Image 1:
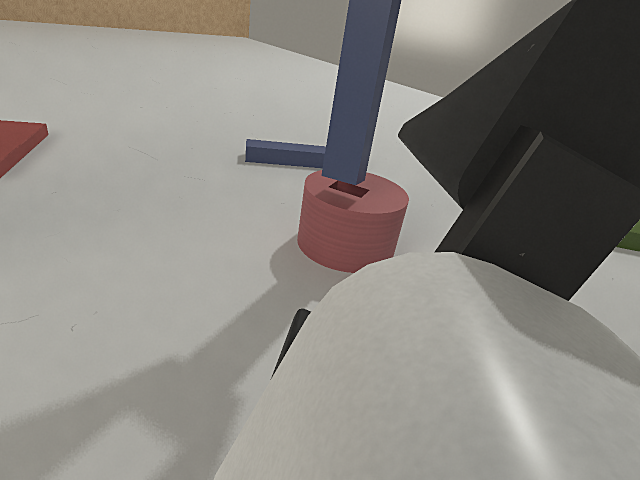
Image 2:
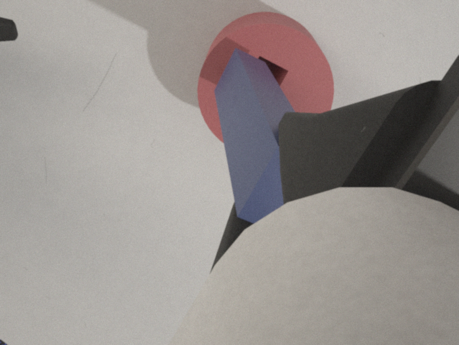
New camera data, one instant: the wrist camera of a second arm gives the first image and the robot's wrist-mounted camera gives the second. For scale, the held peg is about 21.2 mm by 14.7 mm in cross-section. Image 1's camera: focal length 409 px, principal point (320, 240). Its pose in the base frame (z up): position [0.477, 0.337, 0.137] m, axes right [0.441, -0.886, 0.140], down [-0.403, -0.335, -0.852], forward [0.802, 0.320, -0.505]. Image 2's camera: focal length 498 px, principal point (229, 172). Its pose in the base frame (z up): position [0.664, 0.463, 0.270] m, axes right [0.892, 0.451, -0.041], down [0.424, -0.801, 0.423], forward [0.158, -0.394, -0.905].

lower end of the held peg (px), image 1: (343, 178)
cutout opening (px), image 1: (349, 188)
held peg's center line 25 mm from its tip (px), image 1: (351, 134)
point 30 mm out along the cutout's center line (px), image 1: (358, 140)
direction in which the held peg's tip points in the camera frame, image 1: [-0.15, 0.91, 0.40]
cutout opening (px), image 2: (262, 83)
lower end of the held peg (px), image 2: (239, 76)
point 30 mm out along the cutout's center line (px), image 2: (264, 102)
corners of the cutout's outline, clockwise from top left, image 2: (259, 55), (288, 70), (265, 110), (237, 96)
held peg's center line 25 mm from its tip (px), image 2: (245, 92)
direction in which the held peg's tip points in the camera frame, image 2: [-0.08, -0.44, 0.90]
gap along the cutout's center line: 10.4 mm
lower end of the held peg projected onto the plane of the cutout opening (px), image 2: (239, 70)
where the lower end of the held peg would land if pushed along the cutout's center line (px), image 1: (340, 194)
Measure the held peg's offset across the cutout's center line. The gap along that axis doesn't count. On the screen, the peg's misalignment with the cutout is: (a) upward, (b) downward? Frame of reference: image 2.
(a) upward
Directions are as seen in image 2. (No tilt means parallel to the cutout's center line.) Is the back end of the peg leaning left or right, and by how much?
Right, 7°
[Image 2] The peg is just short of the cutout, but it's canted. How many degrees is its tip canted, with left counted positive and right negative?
+7°
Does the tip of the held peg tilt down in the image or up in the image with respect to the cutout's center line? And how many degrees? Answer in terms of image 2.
1° up
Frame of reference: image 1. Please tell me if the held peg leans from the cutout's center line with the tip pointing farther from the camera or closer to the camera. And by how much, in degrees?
7° closer
